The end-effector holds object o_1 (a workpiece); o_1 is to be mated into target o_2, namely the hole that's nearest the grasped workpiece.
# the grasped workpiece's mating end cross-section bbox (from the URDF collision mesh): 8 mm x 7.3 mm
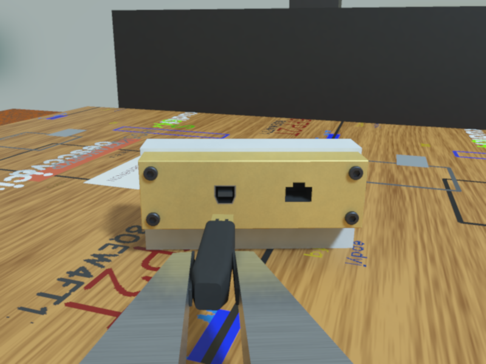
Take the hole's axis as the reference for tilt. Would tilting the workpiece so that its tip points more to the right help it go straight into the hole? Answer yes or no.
no
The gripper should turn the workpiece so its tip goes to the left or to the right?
So the tip goes to the left.
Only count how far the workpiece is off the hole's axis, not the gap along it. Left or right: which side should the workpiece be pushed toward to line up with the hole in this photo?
right
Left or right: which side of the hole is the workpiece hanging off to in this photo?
left
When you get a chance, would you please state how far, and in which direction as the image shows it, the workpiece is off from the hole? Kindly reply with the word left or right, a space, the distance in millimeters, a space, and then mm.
left 1 mm
